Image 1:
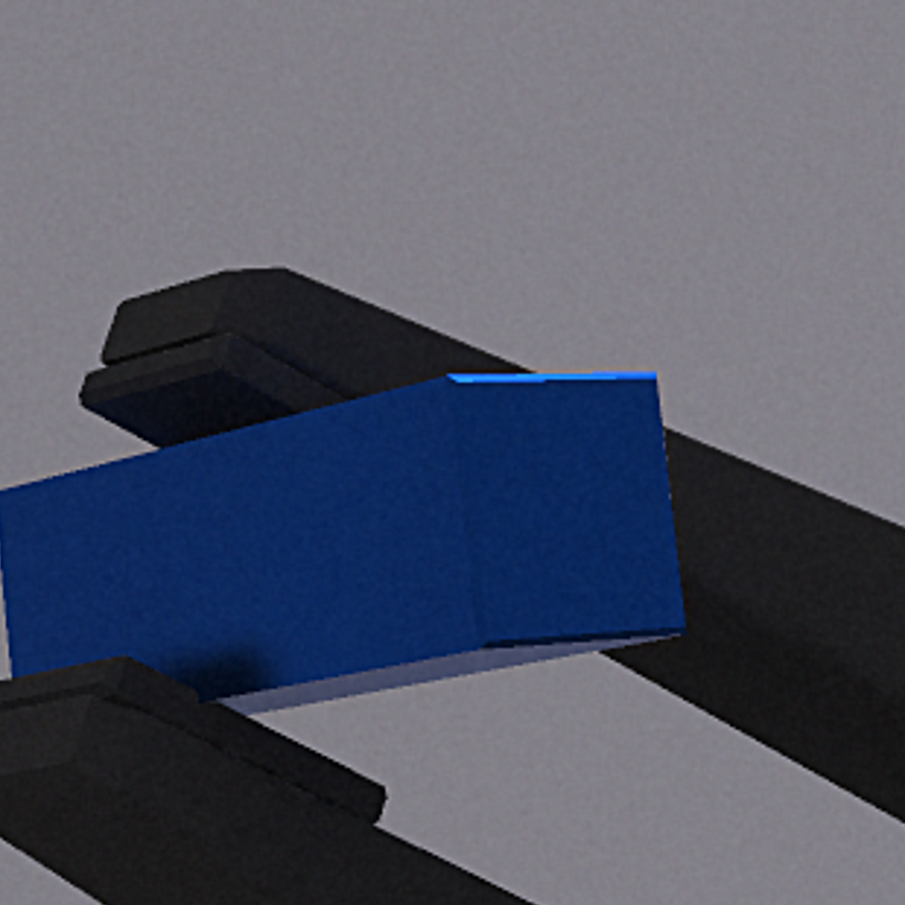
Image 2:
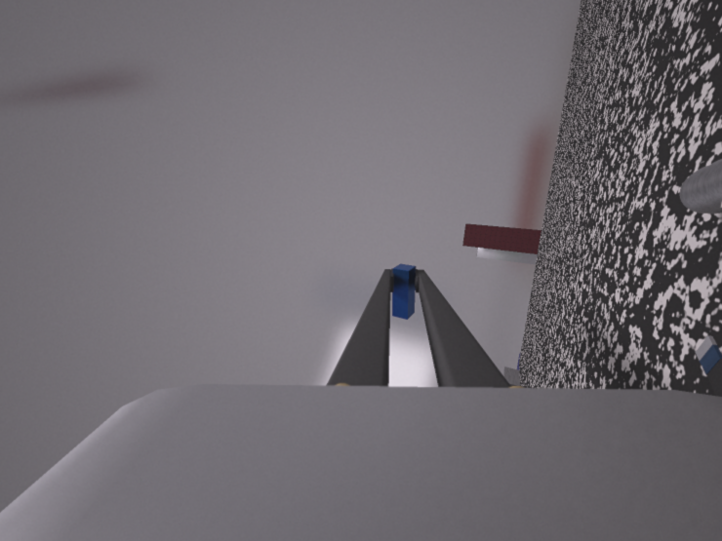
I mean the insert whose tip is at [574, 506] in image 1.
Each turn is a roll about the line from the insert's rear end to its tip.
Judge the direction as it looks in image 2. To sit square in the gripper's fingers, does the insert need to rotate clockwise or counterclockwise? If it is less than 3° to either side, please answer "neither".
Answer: counterclockwise
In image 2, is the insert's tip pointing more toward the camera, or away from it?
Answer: away
